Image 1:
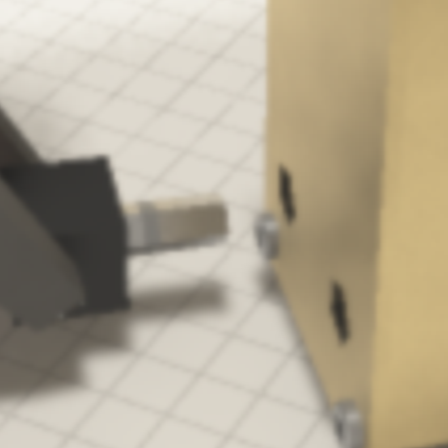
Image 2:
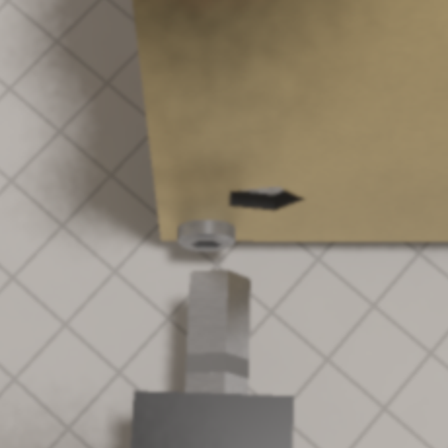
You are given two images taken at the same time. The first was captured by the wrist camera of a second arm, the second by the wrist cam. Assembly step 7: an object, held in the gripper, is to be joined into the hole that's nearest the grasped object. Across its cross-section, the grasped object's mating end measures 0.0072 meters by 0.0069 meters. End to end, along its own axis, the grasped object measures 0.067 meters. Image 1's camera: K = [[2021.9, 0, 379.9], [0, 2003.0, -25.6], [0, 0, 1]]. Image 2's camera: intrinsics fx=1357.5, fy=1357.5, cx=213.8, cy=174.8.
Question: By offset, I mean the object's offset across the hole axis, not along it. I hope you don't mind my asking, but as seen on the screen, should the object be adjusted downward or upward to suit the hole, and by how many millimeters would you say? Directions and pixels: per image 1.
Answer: Upward, 2 mm
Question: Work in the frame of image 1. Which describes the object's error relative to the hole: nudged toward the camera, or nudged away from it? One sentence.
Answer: It's nudged away from the camera.
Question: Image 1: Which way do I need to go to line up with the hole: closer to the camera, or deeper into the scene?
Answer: Closer to the camera.
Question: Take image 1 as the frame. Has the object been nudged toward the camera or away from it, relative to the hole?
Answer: Away from it
